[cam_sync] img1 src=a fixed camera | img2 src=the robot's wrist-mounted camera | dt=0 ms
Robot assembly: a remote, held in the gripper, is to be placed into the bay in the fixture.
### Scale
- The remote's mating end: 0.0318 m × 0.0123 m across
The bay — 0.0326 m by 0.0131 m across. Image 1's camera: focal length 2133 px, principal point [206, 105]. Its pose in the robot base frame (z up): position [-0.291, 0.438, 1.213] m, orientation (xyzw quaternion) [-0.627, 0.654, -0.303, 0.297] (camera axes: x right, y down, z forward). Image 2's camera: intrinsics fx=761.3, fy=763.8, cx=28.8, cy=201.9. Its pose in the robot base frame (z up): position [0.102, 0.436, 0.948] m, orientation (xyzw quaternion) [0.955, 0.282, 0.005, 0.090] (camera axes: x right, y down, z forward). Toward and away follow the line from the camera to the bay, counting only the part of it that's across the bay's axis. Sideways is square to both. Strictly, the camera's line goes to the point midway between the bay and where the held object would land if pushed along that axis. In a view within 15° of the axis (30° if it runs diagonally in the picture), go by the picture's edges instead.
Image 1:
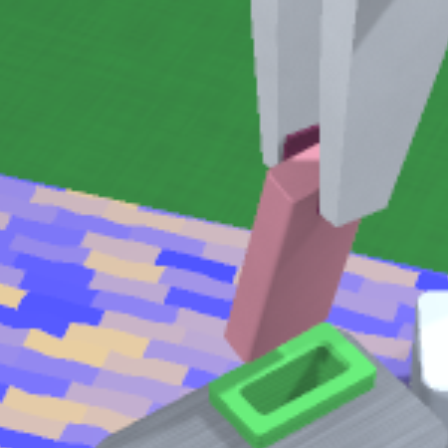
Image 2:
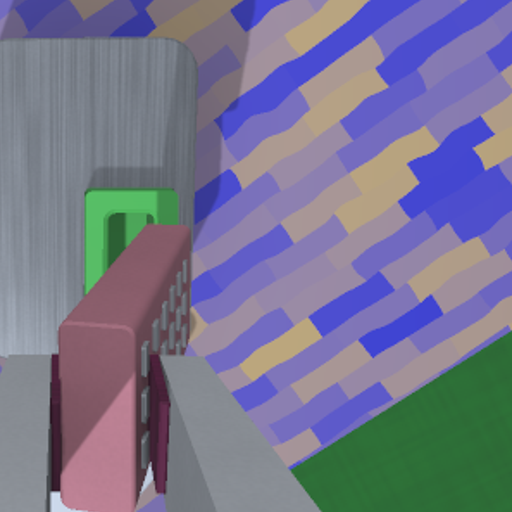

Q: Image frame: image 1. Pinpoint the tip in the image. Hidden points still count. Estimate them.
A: [276, 326]
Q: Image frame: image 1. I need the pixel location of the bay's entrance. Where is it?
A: [293, 376]
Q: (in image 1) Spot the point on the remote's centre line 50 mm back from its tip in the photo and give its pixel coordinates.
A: [304, 234]
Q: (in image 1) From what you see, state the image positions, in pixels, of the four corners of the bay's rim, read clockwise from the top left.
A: [236, 387], [322, 340], [349, 366], [262, 413]
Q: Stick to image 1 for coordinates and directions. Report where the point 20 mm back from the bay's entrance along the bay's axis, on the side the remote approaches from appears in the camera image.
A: [294, 330]
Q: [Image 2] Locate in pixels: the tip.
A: [166, 283]
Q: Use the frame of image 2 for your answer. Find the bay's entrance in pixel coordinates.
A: [130, 270]
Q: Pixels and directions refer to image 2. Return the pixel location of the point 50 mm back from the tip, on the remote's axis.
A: [134, 347]
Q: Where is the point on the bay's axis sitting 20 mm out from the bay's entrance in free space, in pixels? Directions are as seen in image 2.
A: [137, 291]
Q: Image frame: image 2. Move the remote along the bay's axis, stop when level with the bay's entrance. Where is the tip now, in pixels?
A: [159, 268]
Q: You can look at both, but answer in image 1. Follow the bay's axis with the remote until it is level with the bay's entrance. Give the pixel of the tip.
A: [275, 361]
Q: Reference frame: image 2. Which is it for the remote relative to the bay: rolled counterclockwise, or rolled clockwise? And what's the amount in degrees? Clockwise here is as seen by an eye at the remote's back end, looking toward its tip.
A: Counterclockwise, 1 degree
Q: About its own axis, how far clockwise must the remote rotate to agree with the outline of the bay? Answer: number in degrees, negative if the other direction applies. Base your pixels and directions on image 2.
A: 1
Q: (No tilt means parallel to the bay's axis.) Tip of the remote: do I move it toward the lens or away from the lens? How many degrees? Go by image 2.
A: Toward the lens, 7°
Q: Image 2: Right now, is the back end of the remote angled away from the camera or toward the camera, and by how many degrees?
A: Toward the camera, 7 degrees
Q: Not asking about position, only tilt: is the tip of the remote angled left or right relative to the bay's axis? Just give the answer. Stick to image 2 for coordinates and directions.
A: Right
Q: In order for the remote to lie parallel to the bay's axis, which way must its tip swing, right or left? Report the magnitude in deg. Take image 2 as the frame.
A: Left, 14 degrees
